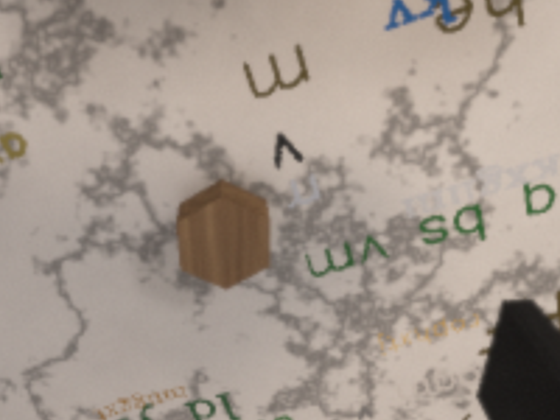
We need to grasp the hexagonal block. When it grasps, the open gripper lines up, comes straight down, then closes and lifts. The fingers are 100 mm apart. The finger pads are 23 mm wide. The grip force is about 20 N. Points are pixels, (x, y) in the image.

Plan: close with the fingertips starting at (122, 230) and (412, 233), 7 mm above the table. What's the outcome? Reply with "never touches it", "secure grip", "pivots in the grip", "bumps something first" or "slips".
secure grip
